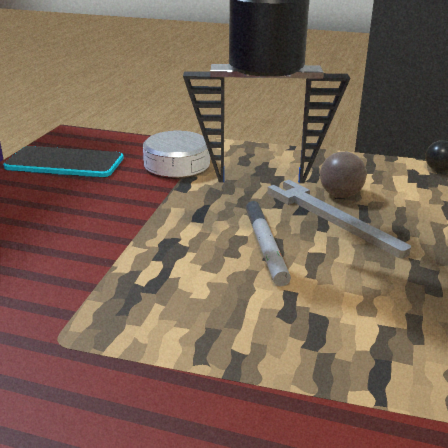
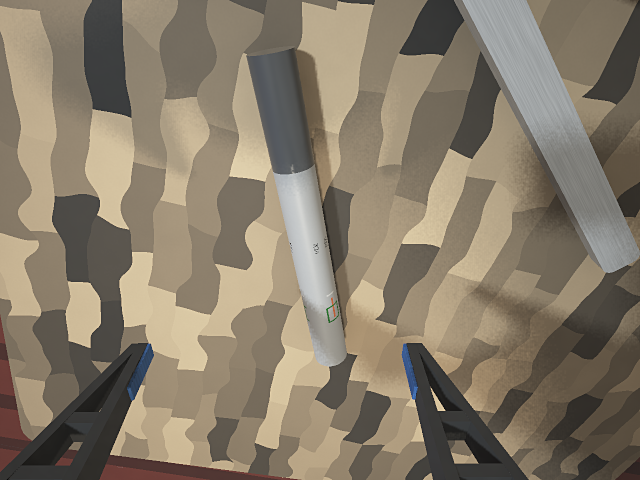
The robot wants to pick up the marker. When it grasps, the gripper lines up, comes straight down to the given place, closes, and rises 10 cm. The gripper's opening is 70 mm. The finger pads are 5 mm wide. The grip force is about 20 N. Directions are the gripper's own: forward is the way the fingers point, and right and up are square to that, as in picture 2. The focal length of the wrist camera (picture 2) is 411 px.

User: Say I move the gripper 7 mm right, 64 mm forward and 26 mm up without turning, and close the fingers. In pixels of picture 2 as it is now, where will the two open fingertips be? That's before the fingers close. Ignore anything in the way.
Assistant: (214, 174) and (398, 175)

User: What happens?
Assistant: It's held firmly, and lifts cleanly.

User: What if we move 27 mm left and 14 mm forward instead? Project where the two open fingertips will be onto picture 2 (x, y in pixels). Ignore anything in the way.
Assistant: (81, 315) and (308, 315)

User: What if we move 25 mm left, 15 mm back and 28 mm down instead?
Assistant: (62, 461) and (311, 460)
